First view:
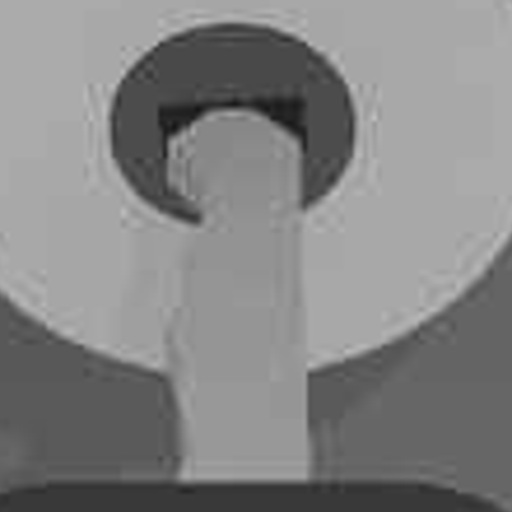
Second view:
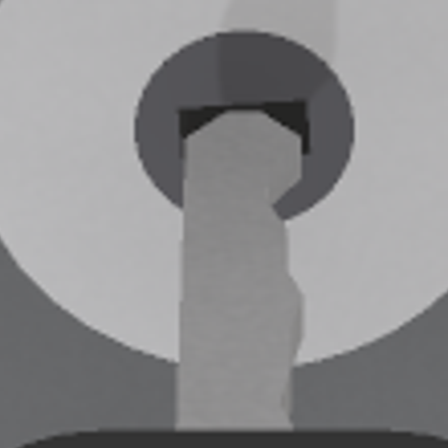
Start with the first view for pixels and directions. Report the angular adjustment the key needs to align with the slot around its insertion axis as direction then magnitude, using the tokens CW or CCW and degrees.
CCW 4

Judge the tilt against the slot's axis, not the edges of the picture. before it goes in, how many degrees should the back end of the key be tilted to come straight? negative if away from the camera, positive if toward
-3°
